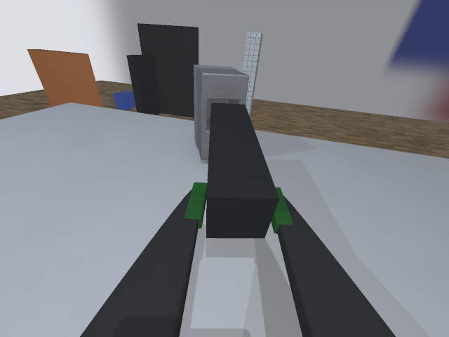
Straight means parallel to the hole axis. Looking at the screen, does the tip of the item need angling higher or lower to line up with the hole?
Lower
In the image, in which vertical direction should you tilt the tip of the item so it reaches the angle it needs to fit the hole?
Down
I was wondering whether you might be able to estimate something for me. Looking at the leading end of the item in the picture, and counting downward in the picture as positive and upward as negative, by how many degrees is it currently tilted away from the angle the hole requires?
-5°
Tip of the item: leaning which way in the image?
Right
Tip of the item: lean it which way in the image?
Left
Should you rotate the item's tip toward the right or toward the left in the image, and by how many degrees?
Toward the left, 11°
